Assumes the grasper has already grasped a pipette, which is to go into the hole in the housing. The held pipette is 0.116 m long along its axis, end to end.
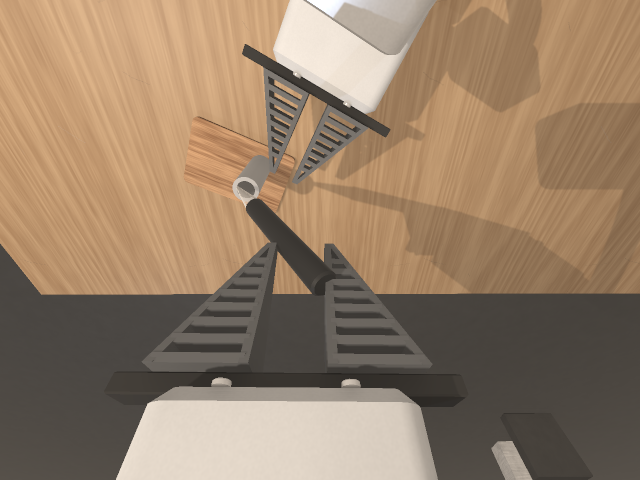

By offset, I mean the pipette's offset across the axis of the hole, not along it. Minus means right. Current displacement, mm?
3 mm

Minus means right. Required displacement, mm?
-3 mm

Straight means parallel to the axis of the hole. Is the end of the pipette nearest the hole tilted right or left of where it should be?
left

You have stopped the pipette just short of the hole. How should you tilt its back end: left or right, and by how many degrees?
Left, 31°

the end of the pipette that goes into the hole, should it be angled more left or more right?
right

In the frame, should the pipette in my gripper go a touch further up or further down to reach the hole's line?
down

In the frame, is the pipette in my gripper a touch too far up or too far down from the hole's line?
up

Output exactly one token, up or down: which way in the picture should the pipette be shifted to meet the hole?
down
